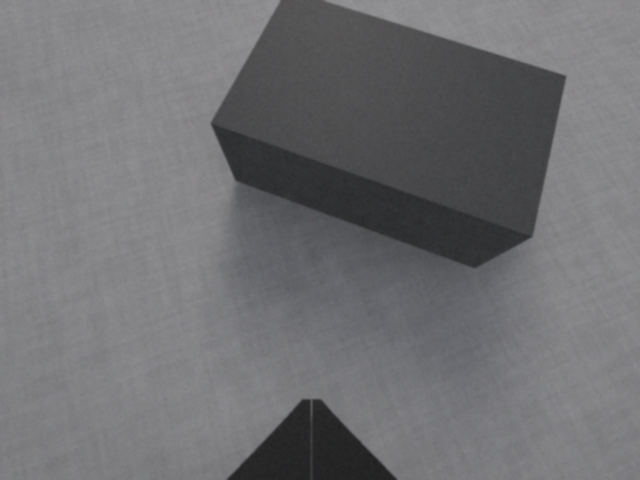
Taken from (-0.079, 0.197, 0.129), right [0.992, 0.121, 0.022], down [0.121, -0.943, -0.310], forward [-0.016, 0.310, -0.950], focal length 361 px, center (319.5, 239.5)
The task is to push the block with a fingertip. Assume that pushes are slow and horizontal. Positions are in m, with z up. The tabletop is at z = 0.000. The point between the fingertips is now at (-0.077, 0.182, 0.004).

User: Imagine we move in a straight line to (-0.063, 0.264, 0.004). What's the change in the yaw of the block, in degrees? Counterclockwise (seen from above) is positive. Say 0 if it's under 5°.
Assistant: 0

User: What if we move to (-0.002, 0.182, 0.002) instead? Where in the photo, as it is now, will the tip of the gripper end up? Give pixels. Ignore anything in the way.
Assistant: (543, 435)
